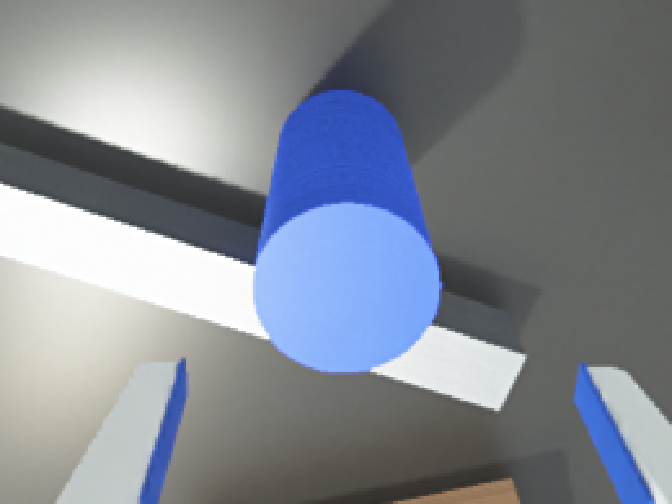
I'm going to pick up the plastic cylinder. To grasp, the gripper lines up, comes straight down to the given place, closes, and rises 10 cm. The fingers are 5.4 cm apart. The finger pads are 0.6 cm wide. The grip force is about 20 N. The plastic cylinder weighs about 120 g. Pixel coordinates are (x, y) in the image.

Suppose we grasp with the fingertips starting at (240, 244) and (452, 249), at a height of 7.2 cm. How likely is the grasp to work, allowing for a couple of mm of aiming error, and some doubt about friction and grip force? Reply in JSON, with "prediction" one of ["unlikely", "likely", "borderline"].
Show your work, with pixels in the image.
Way in: clear.
The fingers overlap it by 2.4 cm from their tips.
Width at the pads: 4.2 cm
Once gripped, the pads press on it head-on.
Weight: about 120 g
Center of mass: (342, 206), 0.1 cm horizontally from the middle of where it's gripped
The pads can hold that.
Answer: {"prediction": "likely"}
